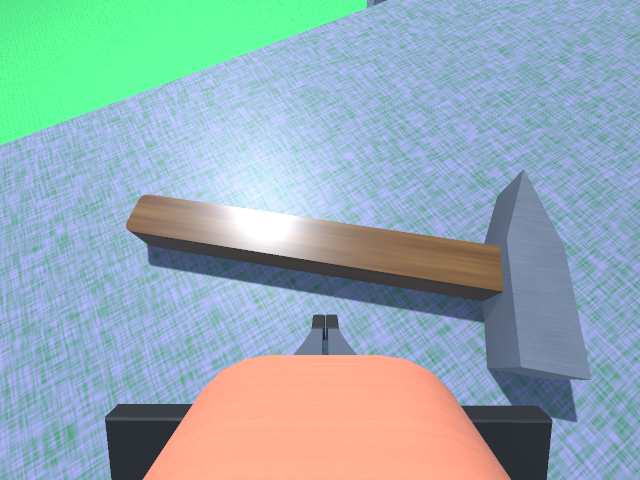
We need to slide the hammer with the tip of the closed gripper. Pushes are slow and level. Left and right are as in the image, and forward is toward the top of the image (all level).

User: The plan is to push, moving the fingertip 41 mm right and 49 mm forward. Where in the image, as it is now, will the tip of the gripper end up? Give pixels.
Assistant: [388, 241]

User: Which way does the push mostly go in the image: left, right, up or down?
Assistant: up

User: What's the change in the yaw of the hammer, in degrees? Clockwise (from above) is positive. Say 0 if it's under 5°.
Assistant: 20

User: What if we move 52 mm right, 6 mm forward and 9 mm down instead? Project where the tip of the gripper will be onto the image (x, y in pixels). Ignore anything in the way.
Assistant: [412, 313]

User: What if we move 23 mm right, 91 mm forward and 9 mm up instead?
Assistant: [359, 178]
